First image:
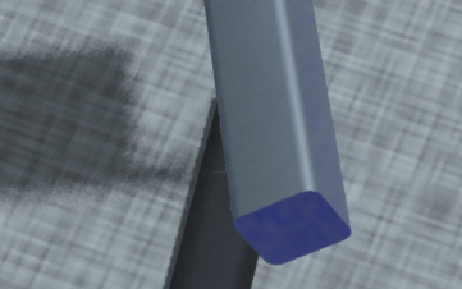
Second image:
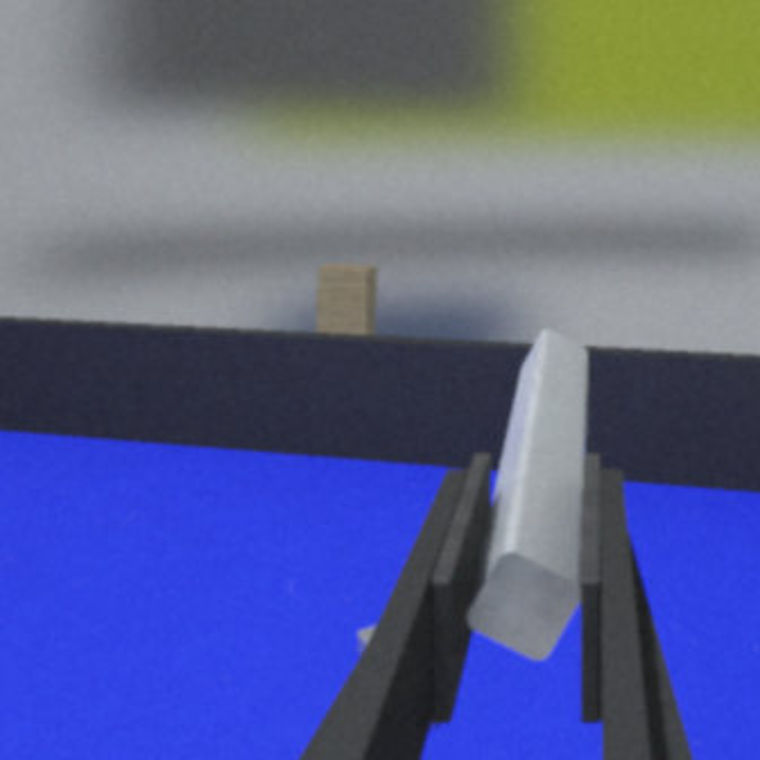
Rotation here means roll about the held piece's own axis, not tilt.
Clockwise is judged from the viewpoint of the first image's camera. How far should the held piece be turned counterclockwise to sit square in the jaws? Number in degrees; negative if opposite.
-29
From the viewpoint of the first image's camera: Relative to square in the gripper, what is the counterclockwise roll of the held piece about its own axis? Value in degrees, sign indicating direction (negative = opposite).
29
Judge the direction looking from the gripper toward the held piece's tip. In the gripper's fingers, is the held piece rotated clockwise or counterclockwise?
Clockwise
